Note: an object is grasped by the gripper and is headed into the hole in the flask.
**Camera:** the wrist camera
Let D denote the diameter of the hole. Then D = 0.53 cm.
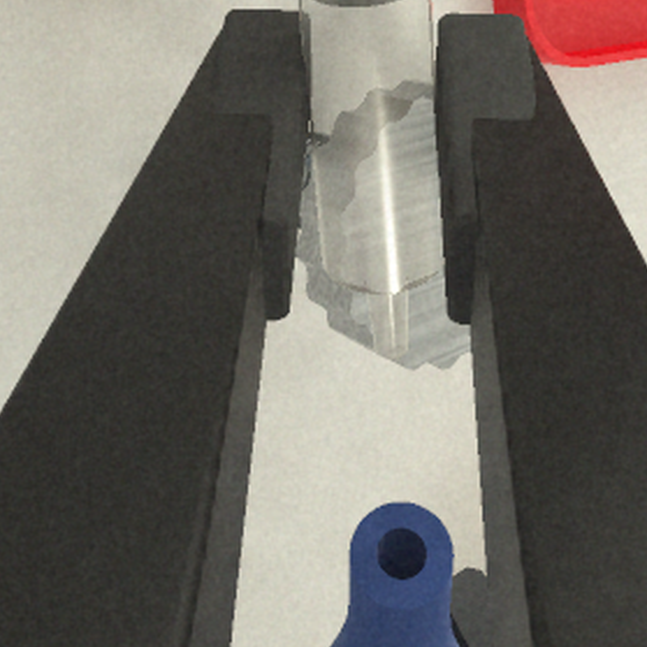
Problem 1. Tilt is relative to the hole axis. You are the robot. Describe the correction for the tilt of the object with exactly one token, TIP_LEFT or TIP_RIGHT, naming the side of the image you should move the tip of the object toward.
TIP_LEFT
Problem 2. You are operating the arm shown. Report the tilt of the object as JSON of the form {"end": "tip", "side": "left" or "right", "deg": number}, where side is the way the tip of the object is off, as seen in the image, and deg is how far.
{"end": "tip", "side": "right", "deg": 6}
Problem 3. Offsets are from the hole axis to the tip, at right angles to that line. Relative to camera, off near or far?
Far
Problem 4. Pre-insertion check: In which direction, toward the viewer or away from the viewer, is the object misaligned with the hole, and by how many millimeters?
Away from the viewer, 7 mm
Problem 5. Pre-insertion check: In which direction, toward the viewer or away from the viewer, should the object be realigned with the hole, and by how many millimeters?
Toward the viewer, 7 mm
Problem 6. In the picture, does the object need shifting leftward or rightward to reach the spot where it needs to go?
It needs shifting rightward.
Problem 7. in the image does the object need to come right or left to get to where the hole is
right
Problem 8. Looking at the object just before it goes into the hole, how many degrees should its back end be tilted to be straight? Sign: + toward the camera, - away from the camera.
+11°
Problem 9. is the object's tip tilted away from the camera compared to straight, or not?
no
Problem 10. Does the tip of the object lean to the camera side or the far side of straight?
It leans to the camera side, by 11°.
